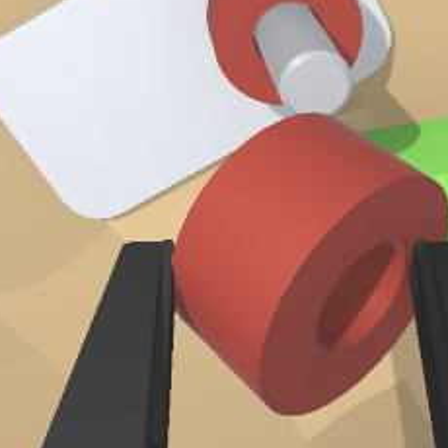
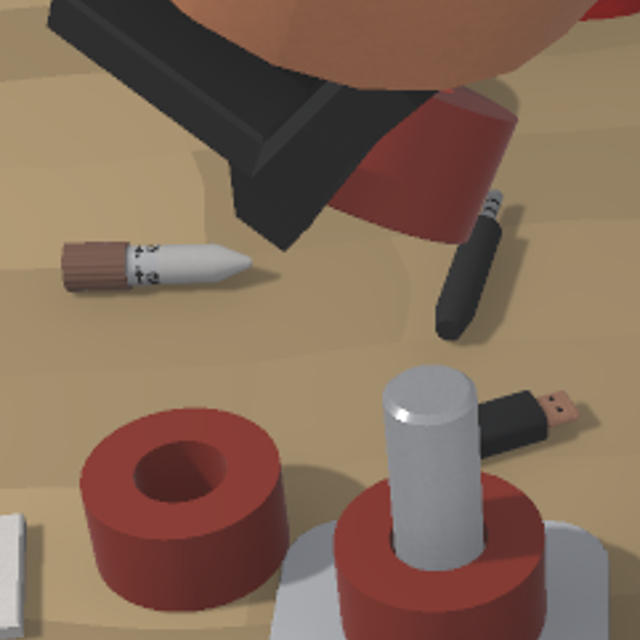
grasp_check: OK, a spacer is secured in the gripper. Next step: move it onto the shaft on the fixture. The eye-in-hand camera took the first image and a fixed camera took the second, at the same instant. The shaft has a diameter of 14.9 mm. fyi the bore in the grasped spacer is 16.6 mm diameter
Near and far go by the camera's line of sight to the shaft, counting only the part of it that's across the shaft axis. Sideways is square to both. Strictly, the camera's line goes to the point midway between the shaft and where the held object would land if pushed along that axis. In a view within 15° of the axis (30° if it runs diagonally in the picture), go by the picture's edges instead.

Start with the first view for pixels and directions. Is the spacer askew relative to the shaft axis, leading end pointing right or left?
left

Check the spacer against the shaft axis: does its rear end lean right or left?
right

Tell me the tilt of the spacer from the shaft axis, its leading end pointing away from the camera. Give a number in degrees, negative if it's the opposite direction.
-22

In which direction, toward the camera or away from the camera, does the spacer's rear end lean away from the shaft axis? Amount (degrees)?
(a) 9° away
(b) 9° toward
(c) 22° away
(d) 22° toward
c
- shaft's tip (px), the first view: [317, 87]
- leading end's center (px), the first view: [269, 223]
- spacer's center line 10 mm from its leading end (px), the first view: [319, 263]
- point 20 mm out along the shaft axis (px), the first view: [341, 131]
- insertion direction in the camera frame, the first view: [-0.12, -0.33, 0.94]
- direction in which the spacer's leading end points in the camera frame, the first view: [-0.64, -0.39, 0.66]
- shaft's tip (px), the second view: [429, 389]
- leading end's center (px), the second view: [347, 191]
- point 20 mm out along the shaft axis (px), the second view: [422, 285]
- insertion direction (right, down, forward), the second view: [0.04, 0.75, 0.66]
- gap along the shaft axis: 4.7 cm
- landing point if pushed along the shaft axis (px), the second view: [371, 451]
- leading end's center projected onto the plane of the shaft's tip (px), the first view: [231, 94]
